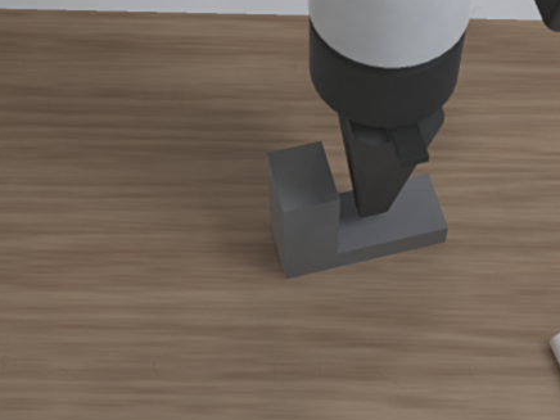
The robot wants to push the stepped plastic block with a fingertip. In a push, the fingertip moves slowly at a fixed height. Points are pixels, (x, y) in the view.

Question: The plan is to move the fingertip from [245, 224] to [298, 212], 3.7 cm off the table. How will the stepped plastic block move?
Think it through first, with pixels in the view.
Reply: In the view, it goes mostly right.
The center of mass is at [330, 214]. Projected to the push's height, it's at [330, 205].
The push's line passes through the center of mass.
Pushing right, through the center of mass, slides it with almost no turn.
Answer: It slides along with almost no turn.
